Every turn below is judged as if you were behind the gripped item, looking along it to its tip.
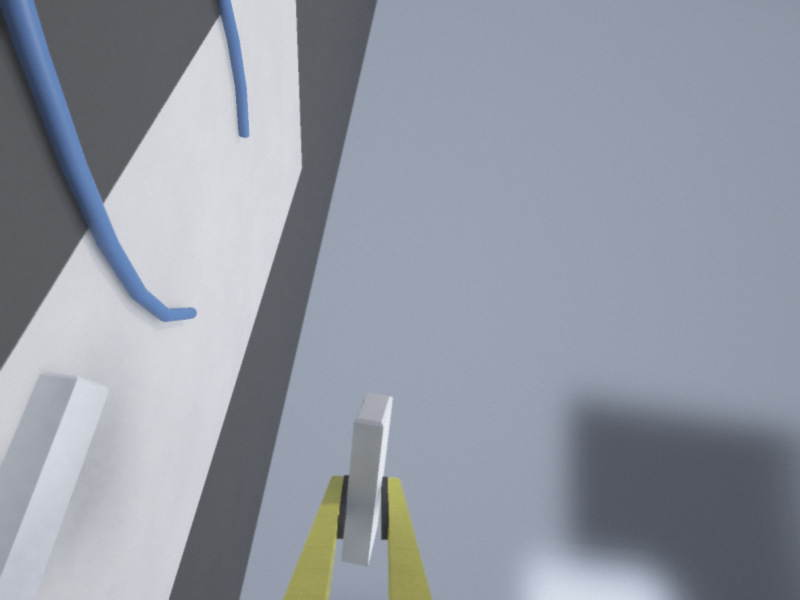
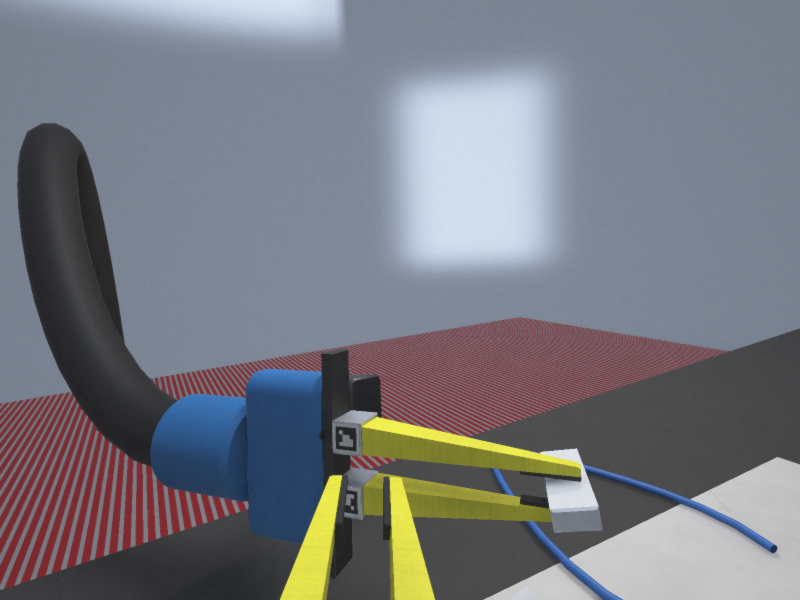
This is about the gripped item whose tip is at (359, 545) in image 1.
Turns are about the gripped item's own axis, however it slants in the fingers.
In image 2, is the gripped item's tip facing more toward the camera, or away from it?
Toward
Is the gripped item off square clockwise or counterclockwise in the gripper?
Clockwise
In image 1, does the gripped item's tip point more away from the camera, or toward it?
Away
